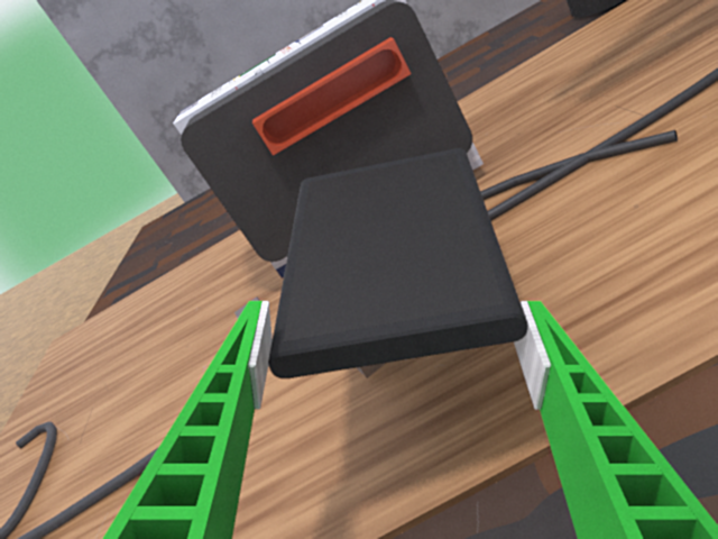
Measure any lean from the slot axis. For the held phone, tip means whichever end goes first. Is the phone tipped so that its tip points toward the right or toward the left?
Its tip points toward the right.
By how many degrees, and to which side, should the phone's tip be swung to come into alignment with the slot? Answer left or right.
7 degrees, left
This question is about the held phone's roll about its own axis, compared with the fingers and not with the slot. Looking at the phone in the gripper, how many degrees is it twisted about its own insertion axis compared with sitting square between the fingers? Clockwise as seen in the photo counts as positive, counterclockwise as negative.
-12°
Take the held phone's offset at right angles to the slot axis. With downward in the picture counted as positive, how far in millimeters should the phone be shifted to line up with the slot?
-19.5 mm
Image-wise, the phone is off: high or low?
Low
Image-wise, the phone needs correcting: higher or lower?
Higher
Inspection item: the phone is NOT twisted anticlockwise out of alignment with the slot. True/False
True
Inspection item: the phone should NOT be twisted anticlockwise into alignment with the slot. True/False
False
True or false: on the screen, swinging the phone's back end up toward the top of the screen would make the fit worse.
False
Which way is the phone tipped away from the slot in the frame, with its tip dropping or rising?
rising
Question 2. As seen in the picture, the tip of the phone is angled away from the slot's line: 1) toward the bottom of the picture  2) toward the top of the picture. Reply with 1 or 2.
2
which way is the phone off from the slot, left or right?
right
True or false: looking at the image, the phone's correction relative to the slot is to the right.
False
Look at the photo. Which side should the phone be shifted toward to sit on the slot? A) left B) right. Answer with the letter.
A
